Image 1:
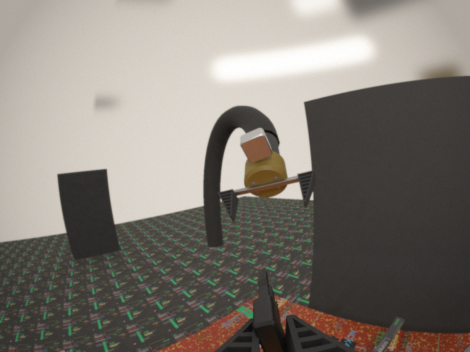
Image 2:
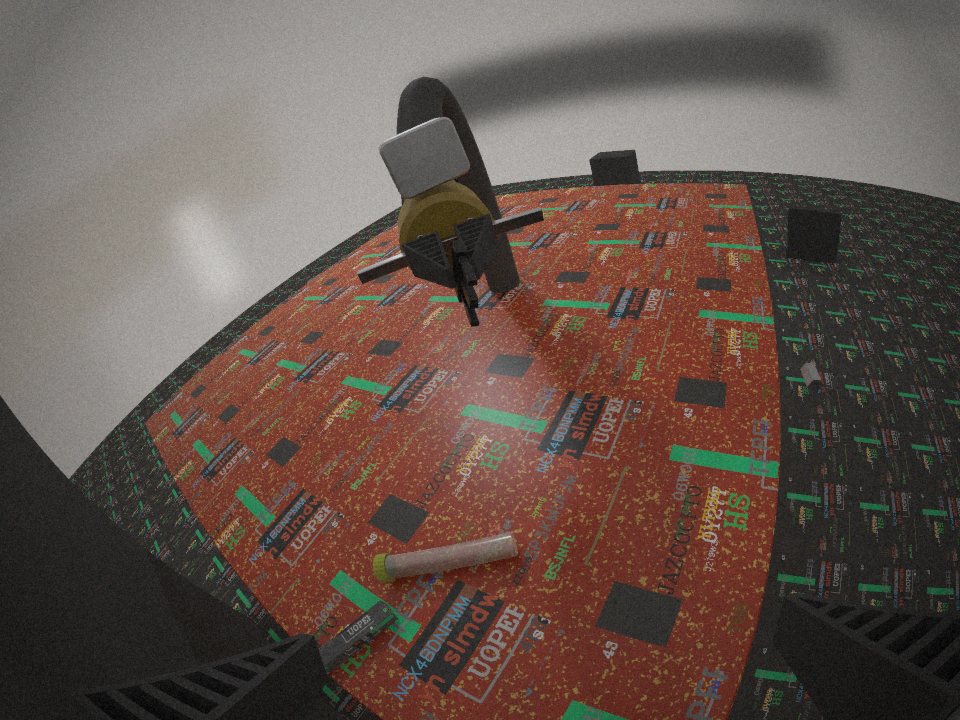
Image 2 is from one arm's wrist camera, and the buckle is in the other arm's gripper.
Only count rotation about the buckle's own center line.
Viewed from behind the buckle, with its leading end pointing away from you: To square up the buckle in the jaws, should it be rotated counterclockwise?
no
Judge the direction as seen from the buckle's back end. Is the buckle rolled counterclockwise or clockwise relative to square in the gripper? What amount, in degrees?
counterclockwise, 14 degrees
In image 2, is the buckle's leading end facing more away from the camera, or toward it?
toward
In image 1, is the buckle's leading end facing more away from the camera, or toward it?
away
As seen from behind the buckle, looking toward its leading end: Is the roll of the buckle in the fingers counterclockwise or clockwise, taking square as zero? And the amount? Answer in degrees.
counterclockwise, 14 degrees
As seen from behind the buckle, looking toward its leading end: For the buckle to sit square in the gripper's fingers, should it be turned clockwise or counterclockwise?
clockwise
